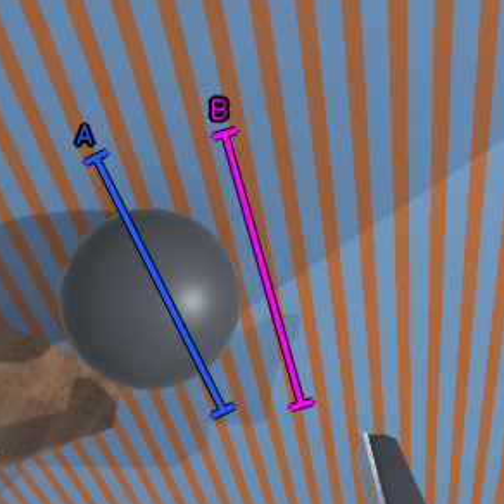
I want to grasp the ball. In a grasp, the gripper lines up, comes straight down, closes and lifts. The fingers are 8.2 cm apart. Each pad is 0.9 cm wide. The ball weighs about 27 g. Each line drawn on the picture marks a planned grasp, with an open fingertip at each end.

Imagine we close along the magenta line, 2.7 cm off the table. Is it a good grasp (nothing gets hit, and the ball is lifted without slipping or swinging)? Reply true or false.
false
